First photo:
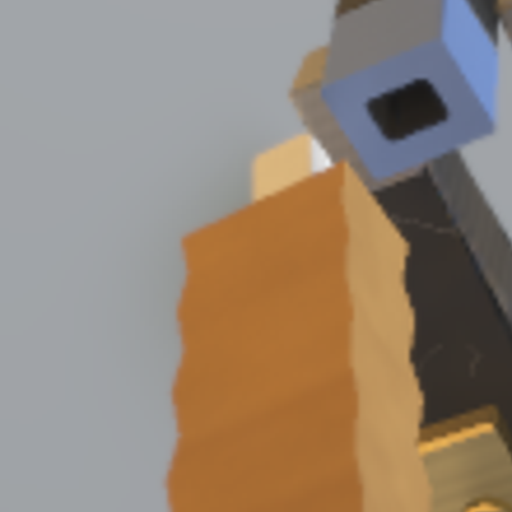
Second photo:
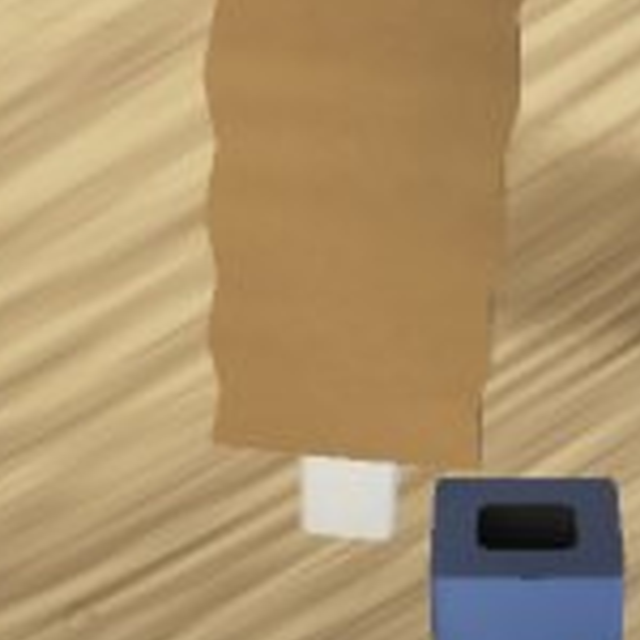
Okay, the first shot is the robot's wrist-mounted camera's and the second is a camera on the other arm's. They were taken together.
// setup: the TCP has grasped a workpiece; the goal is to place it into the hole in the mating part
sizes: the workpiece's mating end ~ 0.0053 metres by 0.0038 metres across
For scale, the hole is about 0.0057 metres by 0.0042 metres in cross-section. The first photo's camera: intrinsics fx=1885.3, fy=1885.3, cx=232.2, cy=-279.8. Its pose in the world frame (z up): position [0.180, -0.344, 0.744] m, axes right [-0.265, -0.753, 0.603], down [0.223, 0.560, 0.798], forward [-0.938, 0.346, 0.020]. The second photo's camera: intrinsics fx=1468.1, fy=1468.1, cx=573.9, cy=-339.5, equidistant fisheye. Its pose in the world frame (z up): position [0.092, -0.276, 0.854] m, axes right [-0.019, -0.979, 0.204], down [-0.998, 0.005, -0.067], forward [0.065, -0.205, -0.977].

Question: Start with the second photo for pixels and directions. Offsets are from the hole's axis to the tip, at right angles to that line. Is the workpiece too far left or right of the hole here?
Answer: left

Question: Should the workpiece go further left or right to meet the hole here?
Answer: right

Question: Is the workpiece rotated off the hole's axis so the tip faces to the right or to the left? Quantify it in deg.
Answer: left, 4°

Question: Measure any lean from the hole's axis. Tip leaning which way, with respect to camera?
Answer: Away from the camera.

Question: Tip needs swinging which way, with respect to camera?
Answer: Toward the camera.
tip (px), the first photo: (292, 161)
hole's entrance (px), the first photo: (407, 110)
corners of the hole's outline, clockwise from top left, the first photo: (361, 102), (427, 75), (453, 117), (388, 144)
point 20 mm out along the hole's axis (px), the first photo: (389, 278)
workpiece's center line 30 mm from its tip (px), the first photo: (298, 461)
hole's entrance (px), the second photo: (526, 526)
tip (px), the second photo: (348, 514)
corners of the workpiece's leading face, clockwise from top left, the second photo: (305, 487), (397, 495), (393, 542), (298, 533)
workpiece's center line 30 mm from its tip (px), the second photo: (367, 78)
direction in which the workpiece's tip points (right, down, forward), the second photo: [-0.11, 0.97, 0.23]
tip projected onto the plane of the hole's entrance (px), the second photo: (349, 521)
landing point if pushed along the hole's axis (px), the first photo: (293, 157)

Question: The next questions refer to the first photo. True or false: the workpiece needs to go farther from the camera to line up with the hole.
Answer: False

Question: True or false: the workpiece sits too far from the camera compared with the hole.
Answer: True

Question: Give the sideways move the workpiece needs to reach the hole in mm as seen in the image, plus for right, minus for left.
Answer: +8.2 mm

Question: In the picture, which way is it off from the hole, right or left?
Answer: left
